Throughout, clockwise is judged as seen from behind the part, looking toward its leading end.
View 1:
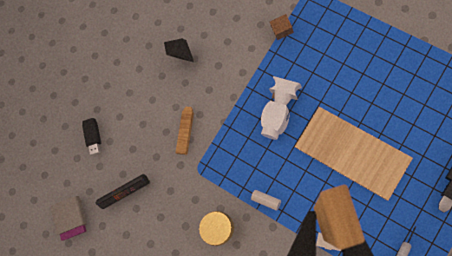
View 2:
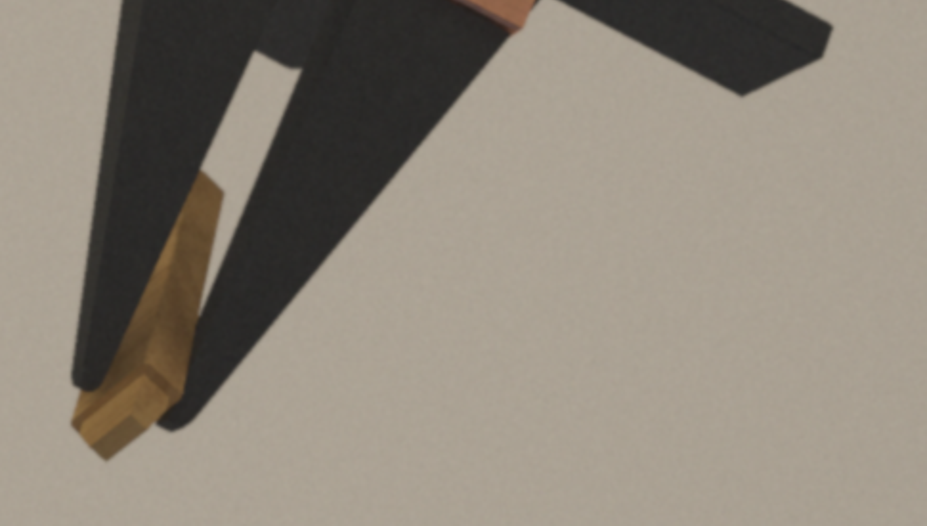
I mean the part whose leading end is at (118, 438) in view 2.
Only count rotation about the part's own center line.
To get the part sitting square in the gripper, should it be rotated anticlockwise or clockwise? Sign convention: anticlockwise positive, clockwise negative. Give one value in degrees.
-19

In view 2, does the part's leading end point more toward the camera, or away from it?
toward
